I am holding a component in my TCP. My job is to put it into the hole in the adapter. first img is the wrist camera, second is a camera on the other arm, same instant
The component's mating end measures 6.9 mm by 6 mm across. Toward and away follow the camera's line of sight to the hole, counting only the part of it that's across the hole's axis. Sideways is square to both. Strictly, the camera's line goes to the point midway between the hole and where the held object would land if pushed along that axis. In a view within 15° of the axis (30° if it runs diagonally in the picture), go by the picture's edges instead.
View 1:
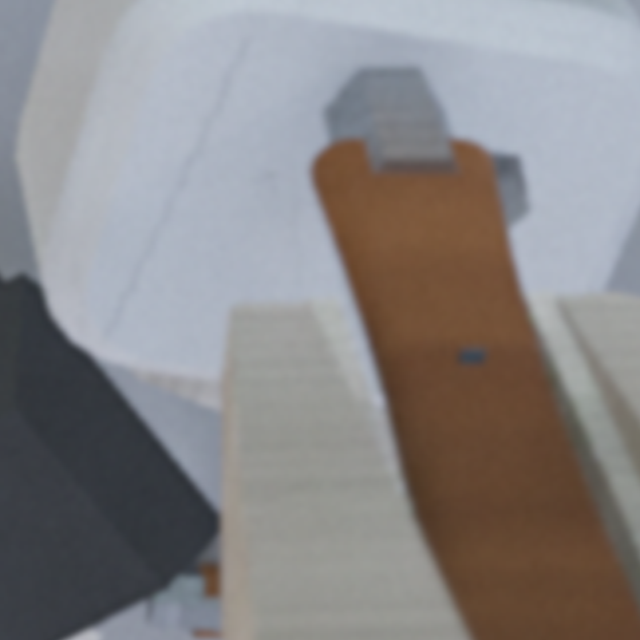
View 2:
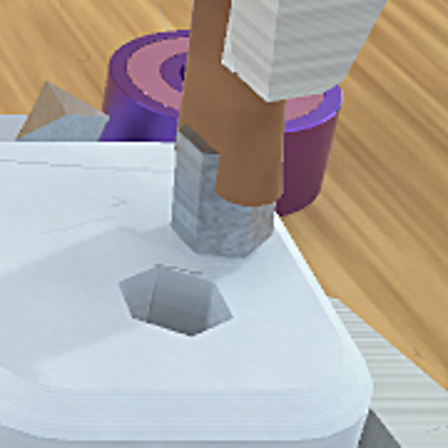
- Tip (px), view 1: (382, 108)
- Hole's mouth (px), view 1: (468, 200)
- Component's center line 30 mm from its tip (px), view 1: (499, 502)
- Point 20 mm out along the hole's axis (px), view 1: (575, 418)
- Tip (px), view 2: (220, 233)
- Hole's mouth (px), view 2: (174, 300)
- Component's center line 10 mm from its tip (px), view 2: (231, 113)
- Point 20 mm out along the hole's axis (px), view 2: (232, 43)
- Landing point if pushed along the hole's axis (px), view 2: (219, 239)
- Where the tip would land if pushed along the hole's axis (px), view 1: (380, 103)
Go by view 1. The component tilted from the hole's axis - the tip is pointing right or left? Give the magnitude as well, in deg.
Right, 5 degrees
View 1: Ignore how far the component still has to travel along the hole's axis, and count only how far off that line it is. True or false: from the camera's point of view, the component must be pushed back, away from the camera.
True
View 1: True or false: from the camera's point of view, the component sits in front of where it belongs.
True
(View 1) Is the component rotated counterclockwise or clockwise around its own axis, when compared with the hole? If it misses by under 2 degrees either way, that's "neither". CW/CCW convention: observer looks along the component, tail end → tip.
Counterclockwise
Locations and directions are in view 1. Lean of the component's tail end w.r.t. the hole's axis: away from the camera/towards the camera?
Away
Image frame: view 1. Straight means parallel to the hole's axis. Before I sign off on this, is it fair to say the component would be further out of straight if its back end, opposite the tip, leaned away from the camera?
Yes
